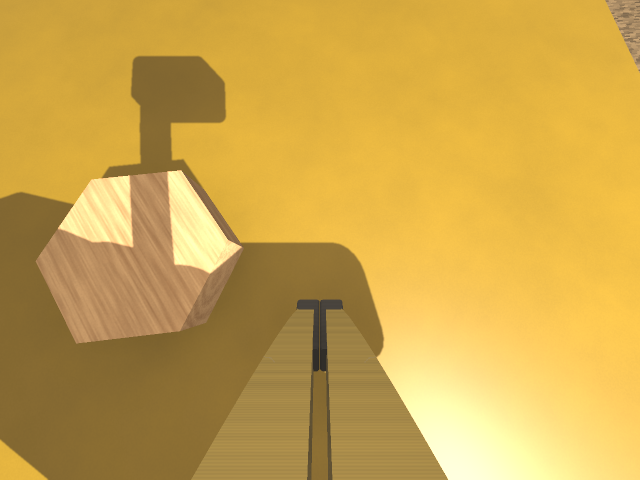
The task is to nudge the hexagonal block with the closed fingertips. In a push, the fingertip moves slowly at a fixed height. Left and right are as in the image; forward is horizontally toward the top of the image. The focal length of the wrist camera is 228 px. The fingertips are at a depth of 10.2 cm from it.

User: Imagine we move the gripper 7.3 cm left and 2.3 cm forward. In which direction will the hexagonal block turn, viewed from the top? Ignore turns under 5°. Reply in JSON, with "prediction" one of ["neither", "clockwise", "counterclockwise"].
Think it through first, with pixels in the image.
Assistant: The push goes from [319, 310] to [163, 258].
In the image, it goes mostly left.
The center of mass is at [150, 253].
The push's line passes through the center of mass.
Pushing left, through the center of mass, slides it with almost no turn.
Answer: {"prediction": "neither"}

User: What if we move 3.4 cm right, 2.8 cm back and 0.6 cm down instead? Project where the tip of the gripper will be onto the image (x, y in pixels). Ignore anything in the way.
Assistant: [394, 373]

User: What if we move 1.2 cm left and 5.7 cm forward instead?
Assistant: [294, 191]

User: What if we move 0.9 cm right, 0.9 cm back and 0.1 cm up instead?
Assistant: [340, 332]
